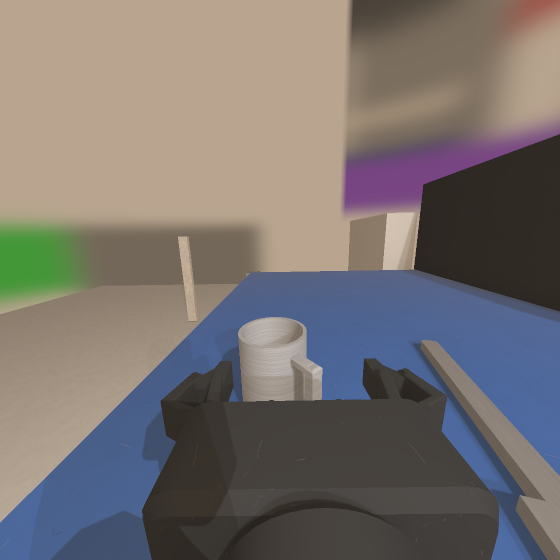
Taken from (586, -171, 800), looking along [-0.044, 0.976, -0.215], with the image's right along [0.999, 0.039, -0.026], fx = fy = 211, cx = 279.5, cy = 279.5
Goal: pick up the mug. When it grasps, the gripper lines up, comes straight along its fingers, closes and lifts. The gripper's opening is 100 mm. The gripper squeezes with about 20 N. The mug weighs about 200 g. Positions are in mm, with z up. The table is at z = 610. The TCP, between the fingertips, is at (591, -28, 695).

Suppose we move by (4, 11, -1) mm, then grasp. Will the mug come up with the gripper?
No

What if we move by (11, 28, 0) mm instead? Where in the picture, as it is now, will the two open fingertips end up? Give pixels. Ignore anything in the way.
(253, 353) and (365, 351)

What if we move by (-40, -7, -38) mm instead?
(182, 422) and (310, 420)
